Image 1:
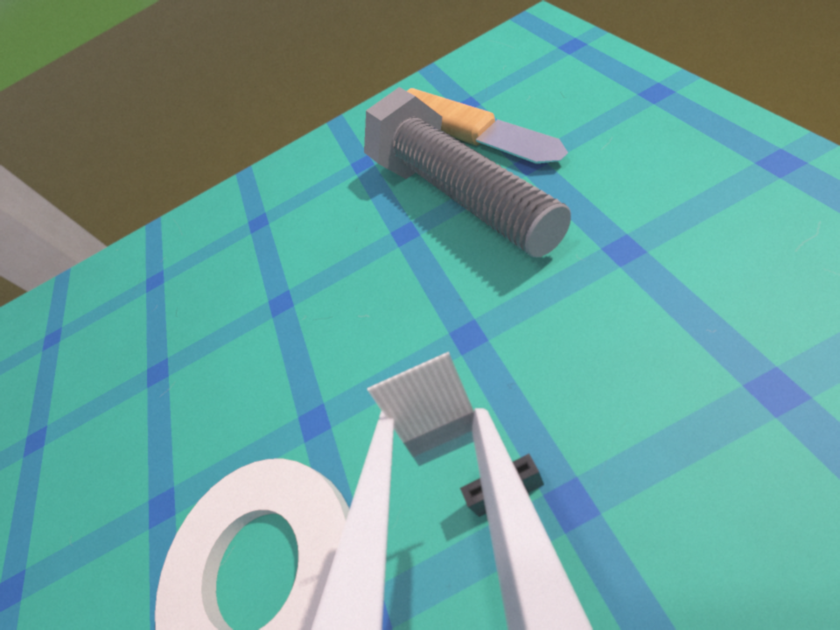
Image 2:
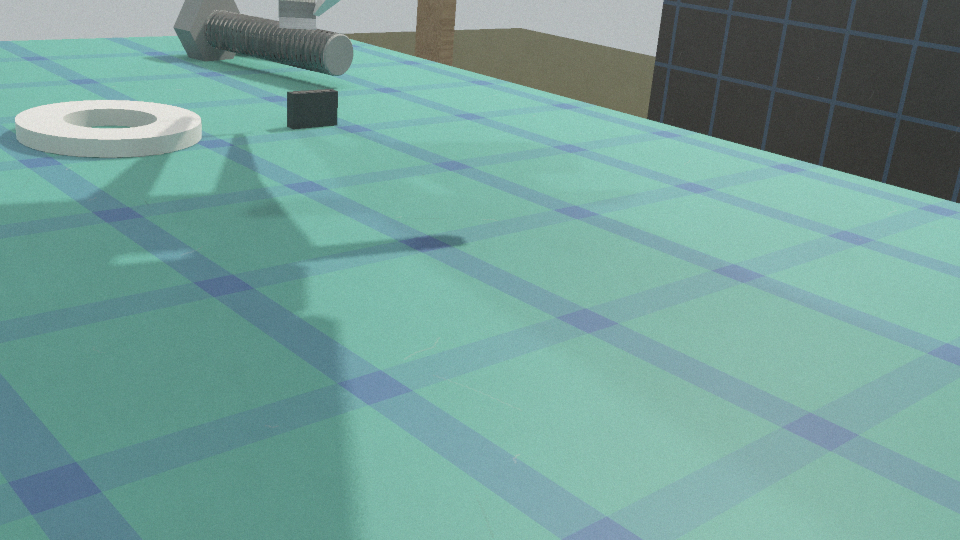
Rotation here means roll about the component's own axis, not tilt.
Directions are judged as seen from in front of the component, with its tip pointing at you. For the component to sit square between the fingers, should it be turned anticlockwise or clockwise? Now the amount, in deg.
16 deg anticlockwise
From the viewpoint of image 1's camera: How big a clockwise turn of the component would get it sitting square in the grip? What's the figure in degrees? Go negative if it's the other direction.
16
